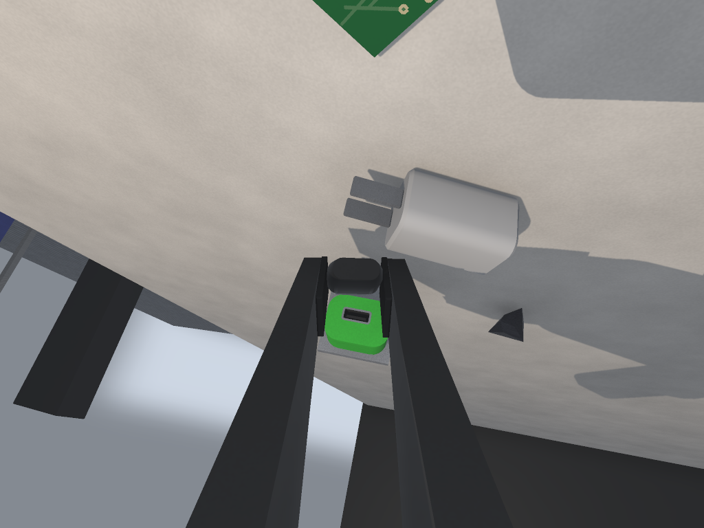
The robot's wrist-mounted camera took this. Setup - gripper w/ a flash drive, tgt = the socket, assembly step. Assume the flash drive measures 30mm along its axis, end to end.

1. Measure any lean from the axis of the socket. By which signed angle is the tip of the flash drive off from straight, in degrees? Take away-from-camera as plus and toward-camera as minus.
+8°
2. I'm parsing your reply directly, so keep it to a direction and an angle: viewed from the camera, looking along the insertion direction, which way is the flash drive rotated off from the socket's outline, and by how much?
counterclockwise 11°
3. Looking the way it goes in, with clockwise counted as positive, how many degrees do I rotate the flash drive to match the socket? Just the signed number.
+11
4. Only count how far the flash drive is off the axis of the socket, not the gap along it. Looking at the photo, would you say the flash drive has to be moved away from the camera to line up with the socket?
Yes
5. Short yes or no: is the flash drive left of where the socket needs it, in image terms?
Yes
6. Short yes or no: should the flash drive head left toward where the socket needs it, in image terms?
No
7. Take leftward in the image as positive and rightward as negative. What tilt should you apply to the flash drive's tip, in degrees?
-4°
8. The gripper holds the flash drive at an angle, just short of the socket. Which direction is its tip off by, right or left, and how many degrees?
Left, 4 degrees
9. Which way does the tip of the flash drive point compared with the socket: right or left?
Left
